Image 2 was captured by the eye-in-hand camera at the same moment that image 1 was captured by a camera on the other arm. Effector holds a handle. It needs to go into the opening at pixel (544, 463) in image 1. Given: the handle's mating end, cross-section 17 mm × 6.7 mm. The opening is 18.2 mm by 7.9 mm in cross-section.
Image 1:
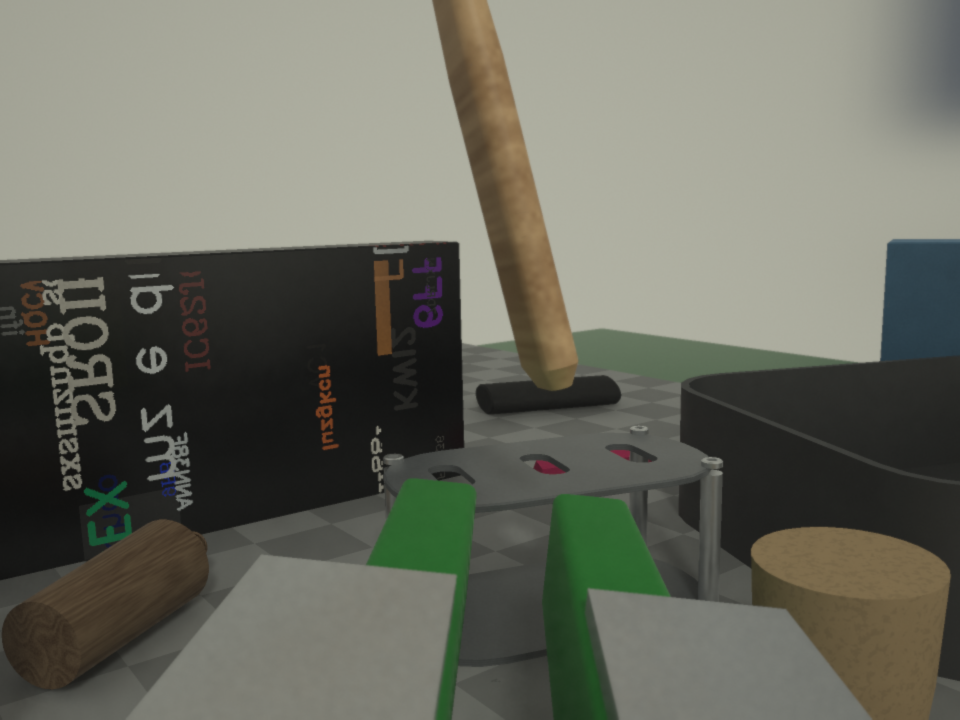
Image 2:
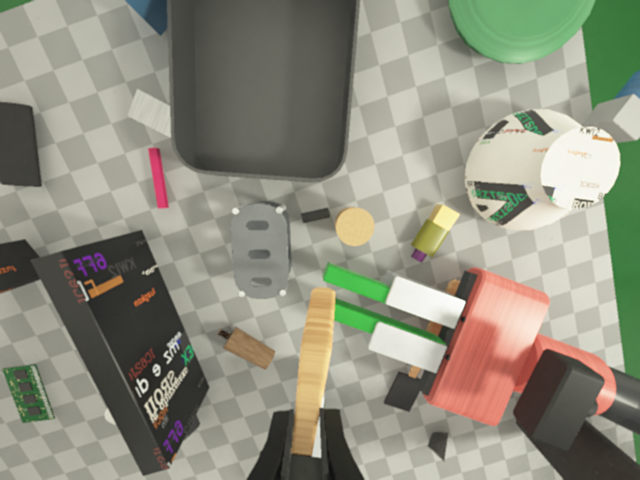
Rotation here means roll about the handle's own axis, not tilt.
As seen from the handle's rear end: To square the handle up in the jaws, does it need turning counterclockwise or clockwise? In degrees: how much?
Counterclockwise, 3°
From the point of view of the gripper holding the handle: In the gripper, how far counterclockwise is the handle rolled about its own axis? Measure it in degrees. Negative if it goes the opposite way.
-3
